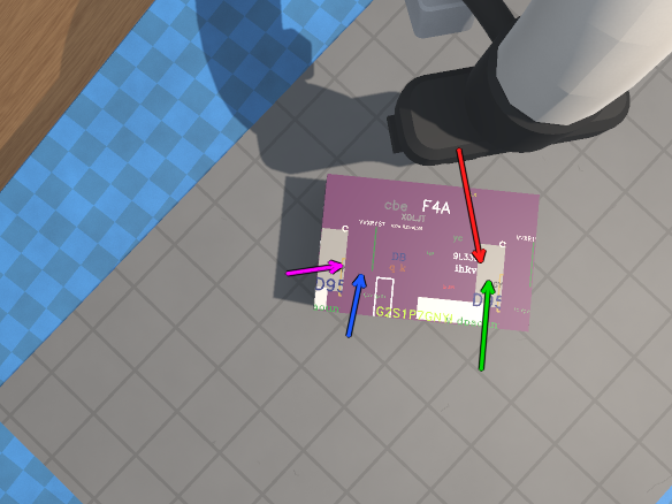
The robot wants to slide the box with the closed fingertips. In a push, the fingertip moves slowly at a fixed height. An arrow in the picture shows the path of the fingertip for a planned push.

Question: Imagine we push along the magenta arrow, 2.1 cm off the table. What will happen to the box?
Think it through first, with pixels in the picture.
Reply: The push goes from (287, 273) to (340, 265).
In the picture, it goes mostly right.
The center of mass is at (419, 253).
The push's line passes through the center of mass.
Pushing right, through the center of mass, slides it with almost no turn.
Answer: It slides along with almost no turn.
